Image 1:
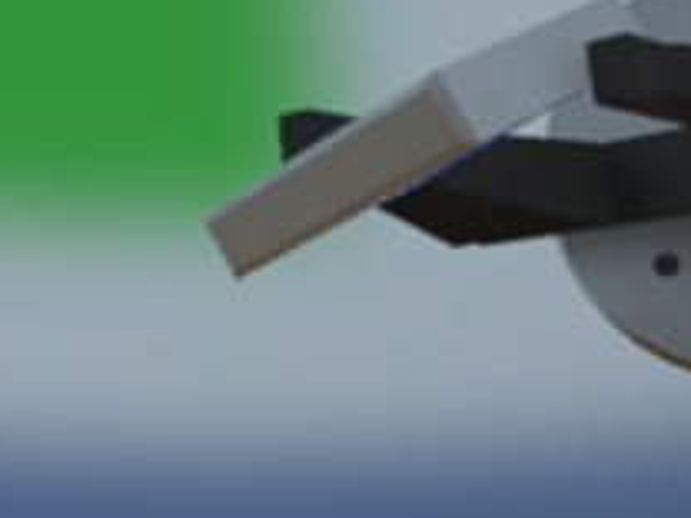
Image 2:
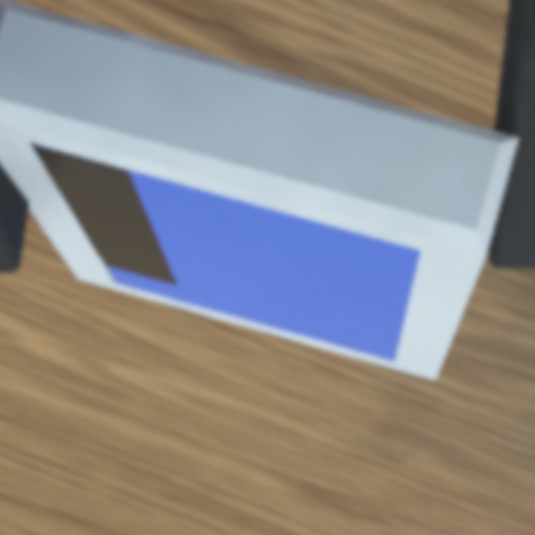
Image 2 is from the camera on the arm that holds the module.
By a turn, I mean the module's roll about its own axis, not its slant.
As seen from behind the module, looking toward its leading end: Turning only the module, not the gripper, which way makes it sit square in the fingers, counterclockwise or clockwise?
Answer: Counterclockwise
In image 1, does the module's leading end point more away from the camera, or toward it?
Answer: Toward
